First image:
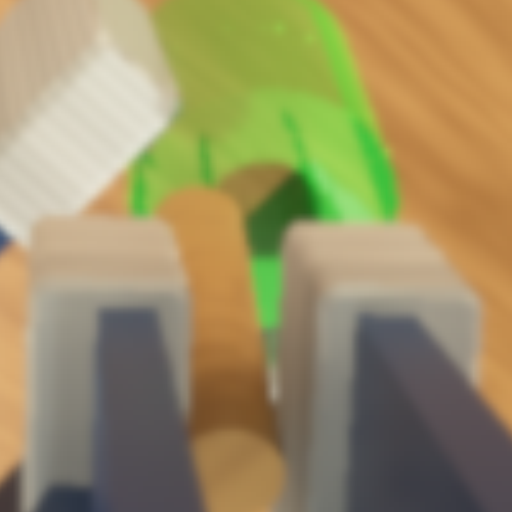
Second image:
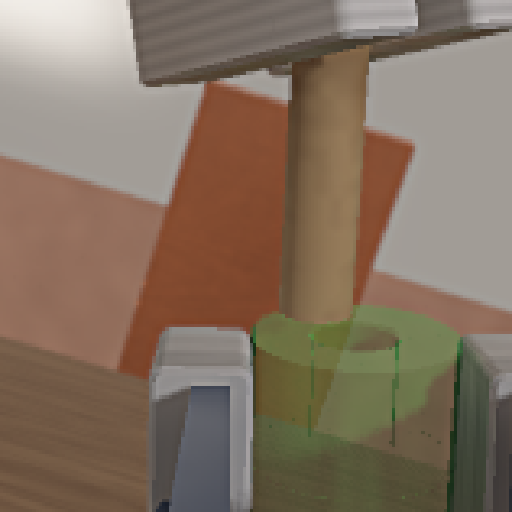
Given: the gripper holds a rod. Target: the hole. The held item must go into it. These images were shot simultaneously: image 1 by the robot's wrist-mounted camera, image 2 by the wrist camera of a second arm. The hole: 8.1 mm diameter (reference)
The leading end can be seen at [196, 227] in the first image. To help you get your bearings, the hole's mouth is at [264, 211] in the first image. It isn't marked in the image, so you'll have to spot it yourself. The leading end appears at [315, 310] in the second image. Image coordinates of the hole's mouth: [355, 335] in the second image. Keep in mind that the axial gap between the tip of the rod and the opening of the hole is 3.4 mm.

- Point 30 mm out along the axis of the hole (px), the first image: [314, 441]
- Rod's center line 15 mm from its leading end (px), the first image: [210, 340]
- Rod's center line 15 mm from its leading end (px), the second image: [324, 149]
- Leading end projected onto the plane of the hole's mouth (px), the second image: [313, 346]
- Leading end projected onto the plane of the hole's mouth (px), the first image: [193, 205]
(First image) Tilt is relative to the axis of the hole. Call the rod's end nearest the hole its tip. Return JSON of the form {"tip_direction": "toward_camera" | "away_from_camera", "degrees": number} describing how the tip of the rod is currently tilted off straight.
{"tip_direction": "toward_camera", "degrees": 2}
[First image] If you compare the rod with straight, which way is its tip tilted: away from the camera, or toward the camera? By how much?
Toward the camera, 2 degrees
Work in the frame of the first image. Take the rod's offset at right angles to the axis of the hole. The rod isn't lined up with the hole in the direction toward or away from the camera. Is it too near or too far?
Too near
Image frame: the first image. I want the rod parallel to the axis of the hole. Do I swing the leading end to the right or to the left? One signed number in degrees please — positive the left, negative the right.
1
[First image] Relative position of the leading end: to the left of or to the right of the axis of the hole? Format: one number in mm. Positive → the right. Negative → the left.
-5.1
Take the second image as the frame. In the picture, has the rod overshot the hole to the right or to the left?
It has overshot to the left.
